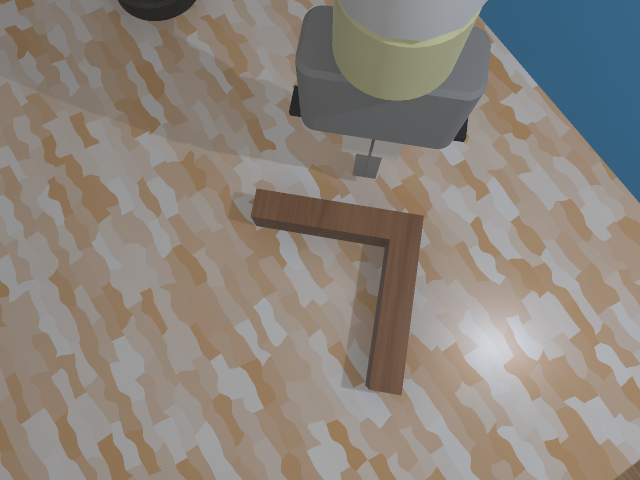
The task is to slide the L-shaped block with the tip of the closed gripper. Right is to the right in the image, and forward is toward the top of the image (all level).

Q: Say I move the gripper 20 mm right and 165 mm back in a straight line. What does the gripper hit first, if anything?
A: The L-shaped block
